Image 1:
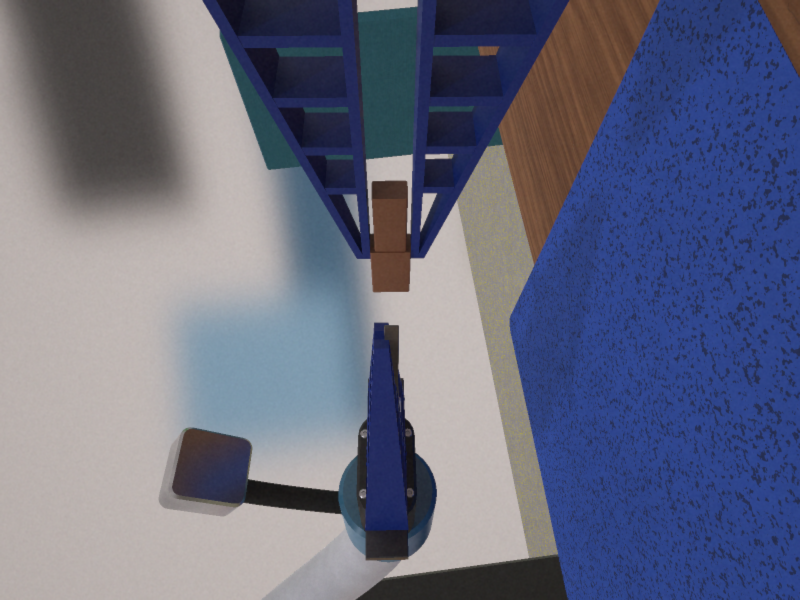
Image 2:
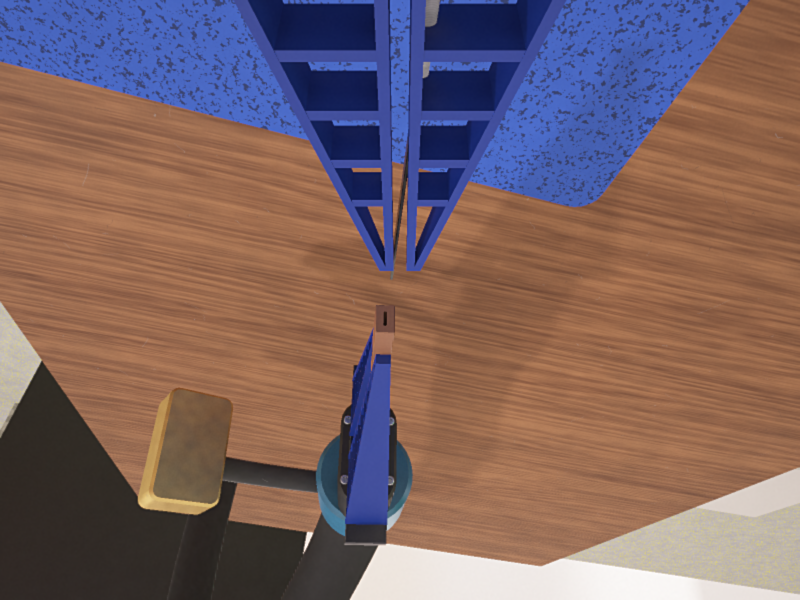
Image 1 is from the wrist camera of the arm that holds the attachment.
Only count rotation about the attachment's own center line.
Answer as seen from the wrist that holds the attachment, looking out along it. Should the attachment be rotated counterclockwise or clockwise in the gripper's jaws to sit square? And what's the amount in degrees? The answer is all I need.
0 degrees
